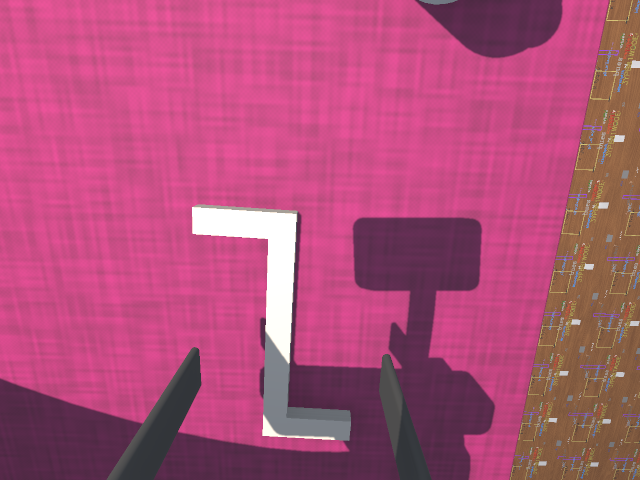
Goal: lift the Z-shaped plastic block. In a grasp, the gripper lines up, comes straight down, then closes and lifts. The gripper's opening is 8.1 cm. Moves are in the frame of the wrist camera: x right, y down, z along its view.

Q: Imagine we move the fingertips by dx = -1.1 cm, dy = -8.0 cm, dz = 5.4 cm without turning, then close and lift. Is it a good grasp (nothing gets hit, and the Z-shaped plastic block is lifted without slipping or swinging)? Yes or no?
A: No

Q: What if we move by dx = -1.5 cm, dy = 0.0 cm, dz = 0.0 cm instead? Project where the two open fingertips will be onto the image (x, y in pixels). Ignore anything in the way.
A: (167, 366) and (346, 372)

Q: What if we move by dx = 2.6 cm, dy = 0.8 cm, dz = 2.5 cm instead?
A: (266, 364) and (420, 369)

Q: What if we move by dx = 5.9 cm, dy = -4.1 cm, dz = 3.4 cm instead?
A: (329, 269) and (476, 275)

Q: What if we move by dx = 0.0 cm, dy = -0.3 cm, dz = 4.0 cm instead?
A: (225, 336) and (367, 341)
